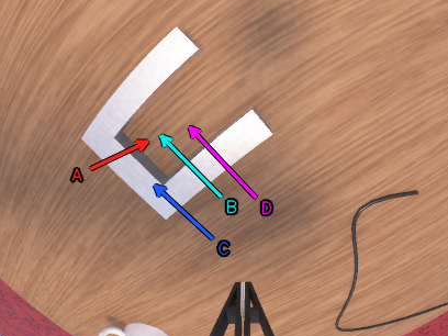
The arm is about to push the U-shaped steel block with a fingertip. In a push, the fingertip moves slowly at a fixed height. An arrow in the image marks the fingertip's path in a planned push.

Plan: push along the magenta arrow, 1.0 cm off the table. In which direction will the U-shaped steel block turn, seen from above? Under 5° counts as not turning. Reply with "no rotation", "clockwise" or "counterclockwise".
counterclockwise
